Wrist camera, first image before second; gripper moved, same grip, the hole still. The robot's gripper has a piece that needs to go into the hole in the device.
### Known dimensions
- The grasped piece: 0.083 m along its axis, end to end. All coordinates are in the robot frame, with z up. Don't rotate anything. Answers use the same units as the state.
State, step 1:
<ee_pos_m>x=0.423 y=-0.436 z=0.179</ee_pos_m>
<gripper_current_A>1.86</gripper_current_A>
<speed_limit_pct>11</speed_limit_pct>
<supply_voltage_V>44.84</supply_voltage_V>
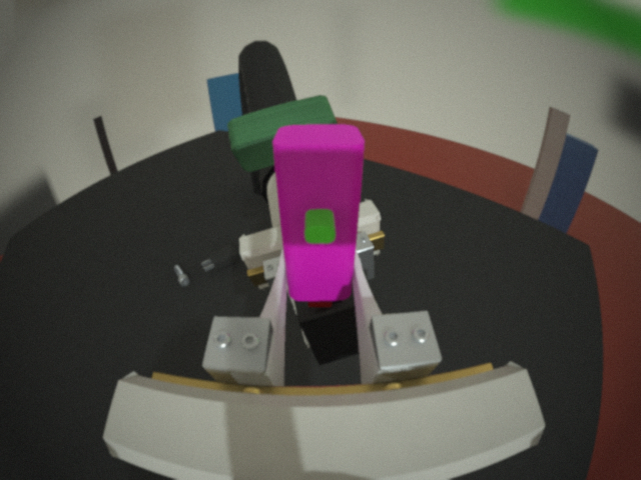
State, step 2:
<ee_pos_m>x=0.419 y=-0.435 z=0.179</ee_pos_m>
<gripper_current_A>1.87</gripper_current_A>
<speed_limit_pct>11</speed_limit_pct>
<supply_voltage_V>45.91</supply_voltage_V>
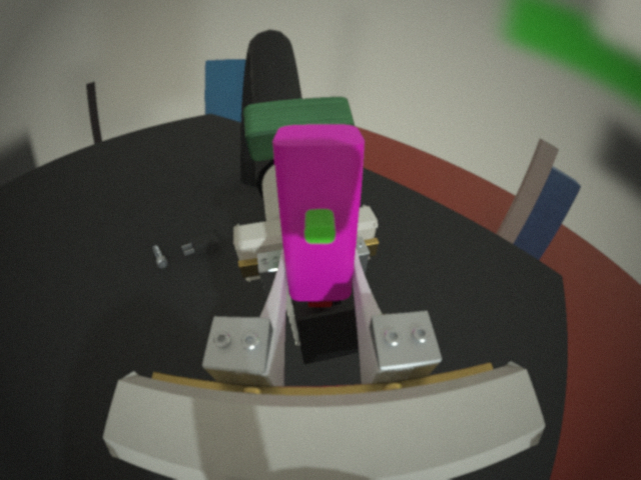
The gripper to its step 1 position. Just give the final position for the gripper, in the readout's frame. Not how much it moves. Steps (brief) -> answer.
Now at x=0.419 y=-0.435 z=0.179
Move by x=0.004 y=-0.001 z=0.000
x: 0.419 + 0.004 = 0.423
y: -0.435 - 0.001 = -0.436
z: 0.179 + 0.000 = 0.179
Answer: x=0.423 y=-0.436 z=0.179

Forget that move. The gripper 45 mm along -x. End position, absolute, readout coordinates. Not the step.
x=0.374 y=-0.435 z=0.179
